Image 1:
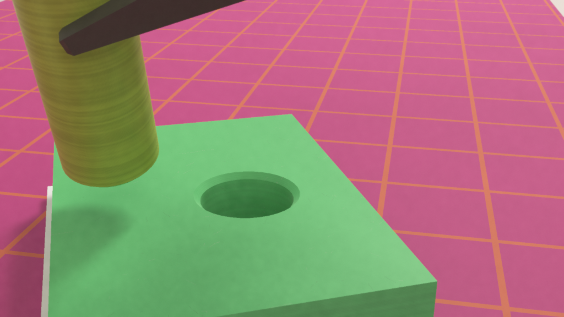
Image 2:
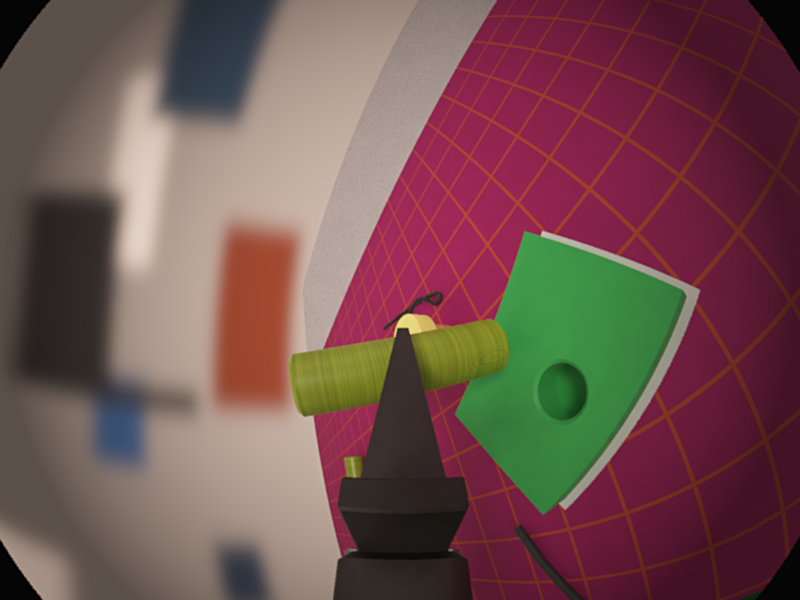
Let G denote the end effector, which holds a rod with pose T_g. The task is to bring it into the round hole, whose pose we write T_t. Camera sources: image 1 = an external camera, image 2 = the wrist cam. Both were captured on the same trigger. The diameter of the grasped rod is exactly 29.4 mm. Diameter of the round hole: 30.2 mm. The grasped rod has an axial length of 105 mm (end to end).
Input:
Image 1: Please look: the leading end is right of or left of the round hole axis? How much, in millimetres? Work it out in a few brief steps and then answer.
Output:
Leading end at [111, 158], round hole at [246, 193]
Gap along the axis ≈ 14.3 mm
Pushed straight in, it lands at [115, 200]
Its miss has a component of 131.2 px left
Scale that way ≈ 3.17 px/mm
Offset = 131.2 / 3.17 = 41.4 mm
So: 41.4 mm left
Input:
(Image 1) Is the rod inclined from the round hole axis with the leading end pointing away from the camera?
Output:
Yes
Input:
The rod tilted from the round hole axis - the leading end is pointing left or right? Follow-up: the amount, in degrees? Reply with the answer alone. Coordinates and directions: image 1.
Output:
4° right
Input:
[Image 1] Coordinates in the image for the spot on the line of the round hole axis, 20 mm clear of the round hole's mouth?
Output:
[246, 135]
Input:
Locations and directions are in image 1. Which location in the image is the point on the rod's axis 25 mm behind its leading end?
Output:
[96, 92]
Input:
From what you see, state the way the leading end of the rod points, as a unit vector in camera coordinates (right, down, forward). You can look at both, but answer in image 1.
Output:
[0.02, 0.75, 0.66]
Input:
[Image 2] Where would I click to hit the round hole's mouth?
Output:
[559, 392]
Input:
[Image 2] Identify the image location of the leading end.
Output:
[495, 344]
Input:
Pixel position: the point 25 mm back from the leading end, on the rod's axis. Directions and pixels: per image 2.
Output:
[455, 354]
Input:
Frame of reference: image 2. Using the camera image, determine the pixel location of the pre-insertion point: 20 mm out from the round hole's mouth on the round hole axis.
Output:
[538, 398]
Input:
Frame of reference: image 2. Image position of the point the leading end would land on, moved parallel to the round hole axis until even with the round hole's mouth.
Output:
[511, 344]
